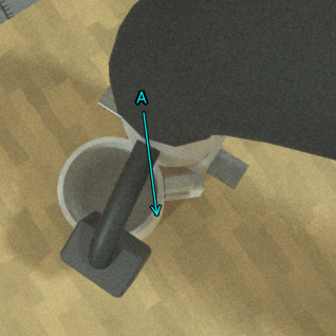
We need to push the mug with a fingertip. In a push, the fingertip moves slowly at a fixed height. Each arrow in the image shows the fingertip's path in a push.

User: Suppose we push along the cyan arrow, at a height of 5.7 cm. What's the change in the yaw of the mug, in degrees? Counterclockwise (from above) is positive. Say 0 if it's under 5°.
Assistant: -41

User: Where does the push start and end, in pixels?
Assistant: From [143, 112] to [156, 214]
